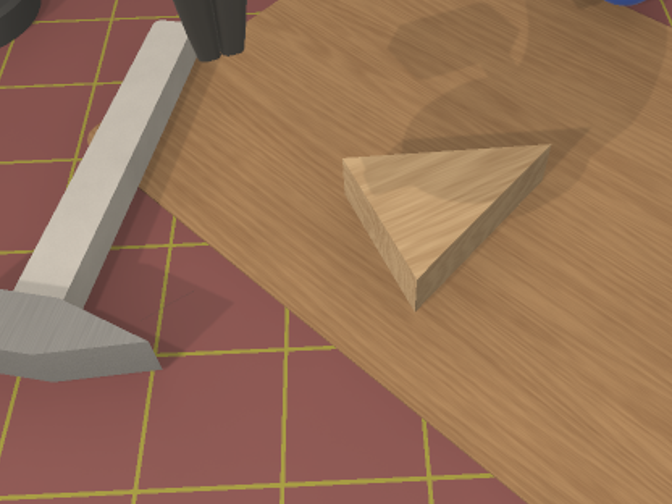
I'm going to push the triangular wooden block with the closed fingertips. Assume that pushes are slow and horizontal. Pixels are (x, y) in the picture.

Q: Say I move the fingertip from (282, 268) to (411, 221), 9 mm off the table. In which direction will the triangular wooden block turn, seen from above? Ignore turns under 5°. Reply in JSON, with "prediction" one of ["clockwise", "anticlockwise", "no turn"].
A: {"prediction": "no turn"}
